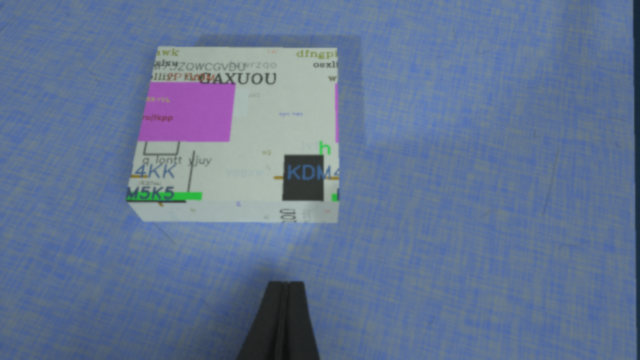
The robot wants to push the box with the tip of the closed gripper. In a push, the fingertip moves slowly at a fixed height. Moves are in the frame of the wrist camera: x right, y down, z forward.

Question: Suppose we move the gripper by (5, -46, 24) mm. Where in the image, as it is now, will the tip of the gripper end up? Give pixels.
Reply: (302, 171)

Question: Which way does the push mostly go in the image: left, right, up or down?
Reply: up

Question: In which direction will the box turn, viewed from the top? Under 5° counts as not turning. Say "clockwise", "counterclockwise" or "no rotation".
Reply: counterclockwise
